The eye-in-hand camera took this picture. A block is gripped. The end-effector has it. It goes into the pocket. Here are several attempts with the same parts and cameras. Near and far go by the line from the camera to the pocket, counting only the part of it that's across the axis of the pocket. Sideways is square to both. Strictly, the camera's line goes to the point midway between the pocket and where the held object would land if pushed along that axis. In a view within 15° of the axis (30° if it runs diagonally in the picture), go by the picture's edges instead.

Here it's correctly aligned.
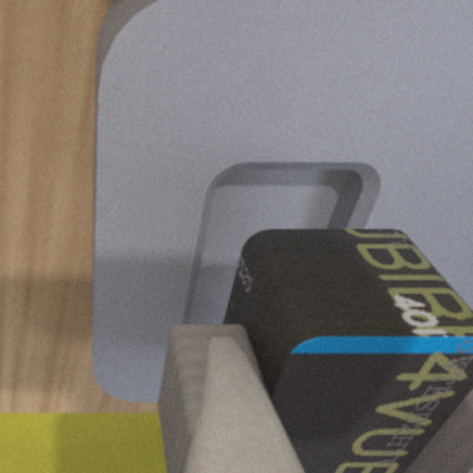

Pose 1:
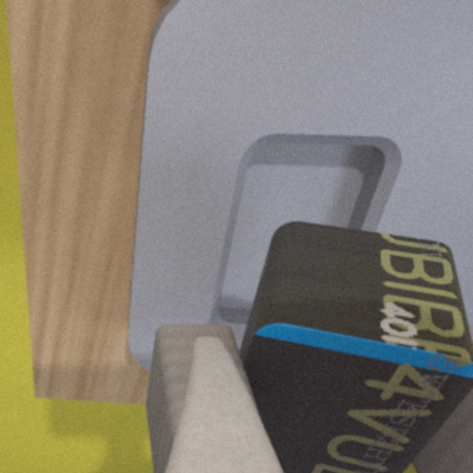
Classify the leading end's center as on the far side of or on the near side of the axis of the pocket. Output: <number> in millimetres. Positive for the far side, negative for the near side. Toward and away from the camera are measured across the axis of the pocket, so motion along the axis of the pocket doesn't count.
1.1
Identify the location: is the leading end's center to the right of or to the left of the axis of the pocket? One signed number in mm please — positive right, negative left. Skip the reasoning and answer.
-2.4
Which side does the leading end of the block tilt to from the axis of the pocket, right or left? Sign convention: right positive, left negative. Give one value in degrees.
17
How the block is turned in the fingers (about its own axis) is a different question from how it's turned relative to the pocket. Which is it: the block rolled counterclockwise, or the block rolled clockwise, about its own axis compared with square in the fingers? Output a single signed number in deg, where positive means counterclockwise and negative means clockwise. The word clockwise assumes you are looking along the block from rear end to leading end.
2

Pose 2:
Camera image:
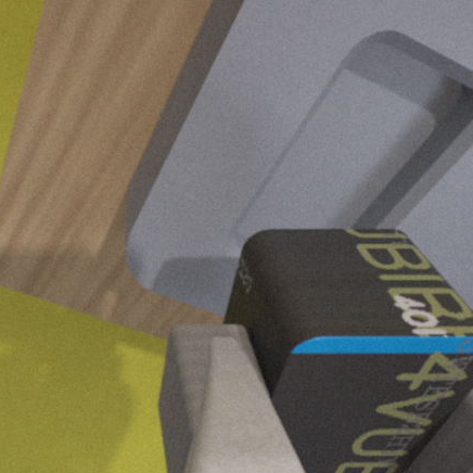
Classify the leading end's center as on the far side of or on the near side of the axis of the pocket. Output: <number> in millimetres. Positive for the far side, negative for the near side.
3.3
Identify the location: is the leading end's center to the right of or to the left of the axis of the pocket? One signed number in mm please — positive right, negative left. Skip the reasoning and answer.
-17.3
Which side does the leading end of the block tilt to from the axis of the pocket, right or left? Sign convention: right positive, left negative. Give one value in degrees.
-4
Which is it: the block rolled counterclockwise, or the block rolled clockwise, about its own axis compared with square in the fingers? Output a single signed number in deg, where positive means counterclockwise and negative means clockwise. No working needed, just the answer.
0

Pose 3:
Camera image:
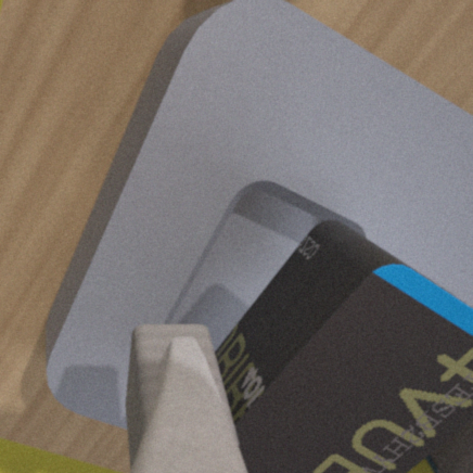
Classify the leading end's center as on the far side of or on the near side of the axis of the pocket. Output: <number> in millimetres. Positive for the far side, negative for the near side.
2.8
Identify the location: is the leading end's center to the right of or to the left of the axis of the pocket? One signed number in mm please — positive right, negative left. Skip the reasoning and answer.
2.3
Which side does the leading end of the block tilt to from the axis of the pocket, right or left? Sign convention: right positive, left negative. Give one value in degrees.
6
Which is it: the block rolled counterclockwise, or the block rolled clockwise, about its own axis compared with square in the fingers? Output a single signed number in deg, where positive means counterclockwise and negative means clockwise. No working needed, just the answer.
-29

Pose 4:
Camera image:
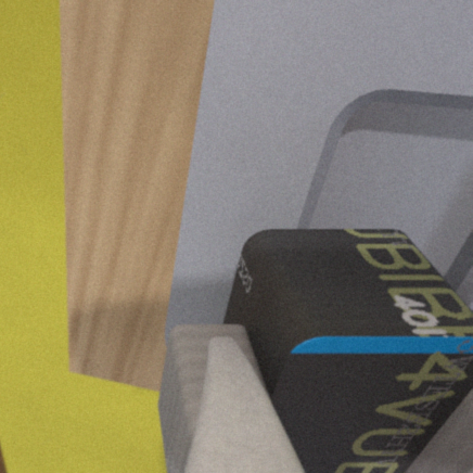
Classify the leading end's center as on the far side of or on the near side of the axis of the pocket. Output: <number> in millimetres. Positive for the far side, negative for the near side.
8.0
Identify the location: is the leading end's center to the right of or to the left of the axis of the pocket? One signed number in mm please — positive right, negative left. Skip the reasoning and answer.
-14.9
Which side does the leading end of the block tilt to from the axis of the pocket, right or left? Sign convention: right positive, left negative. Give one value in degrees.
-16
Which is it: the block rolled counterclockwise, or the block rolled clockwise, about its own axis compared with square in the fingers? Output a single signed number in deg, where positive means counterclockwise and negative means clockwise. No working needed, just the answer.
0

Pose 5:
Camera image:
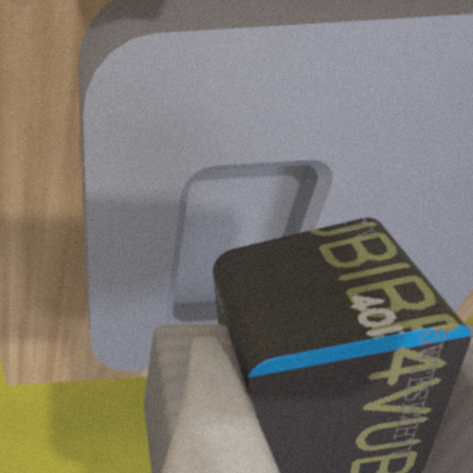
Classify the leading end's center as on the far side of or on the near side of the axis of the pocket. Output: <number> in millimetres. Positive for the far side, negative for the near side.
-6.6
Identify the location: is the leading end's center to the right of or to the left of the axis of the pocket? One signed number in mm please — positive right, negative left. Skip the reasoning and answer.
3.9
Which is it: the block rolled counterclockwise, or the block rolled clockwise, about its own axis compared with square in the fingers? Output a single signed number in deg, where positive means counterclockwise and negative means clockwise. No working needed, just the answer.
16
